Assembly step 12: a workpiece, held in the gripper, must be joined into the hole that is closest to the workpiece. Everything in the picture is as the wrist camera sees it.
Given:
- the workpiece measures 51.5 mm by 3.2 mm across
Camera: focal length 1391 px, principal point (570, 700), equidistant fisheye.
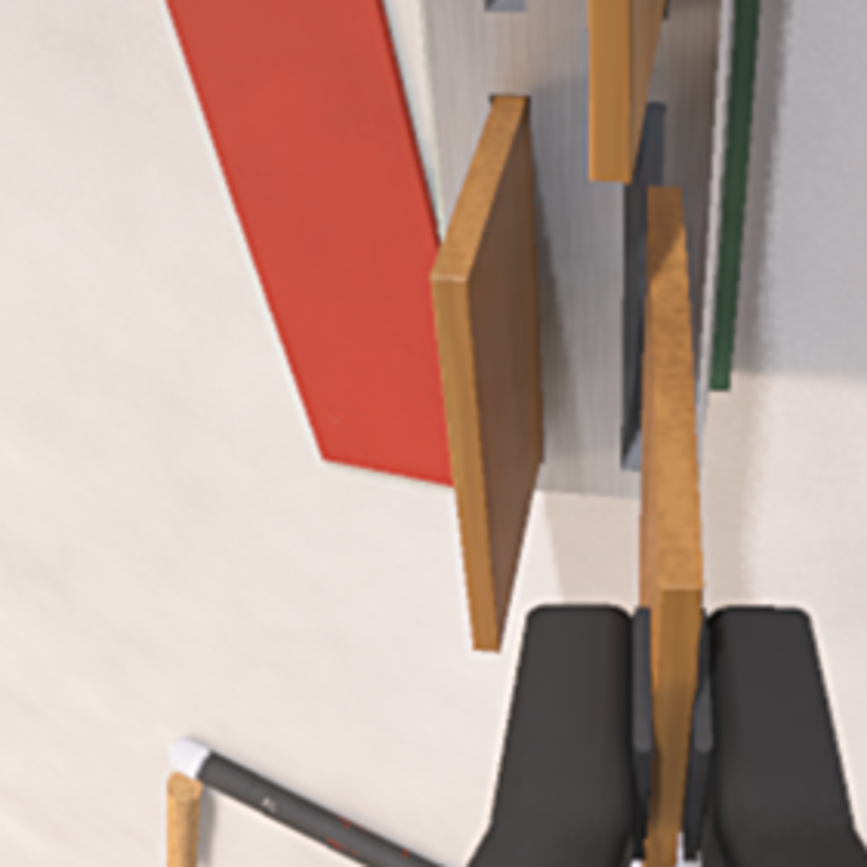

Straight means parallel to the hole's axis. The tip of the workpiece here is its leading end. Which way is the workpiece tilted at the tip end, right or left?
Left

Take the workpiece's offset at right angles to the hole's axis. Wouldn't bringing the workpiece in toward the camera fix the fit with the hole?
Yes

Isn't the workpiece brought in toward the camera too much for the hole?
No

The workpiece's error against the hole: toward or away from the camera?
Away

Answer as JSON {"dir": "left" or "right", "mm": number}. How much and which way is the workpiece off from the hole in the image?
{"dir": "right", "mm": 3.1}

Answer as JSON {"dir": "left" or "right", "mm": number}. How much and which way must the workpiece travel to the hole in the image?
{"dir": "left", "mm": 3.1}
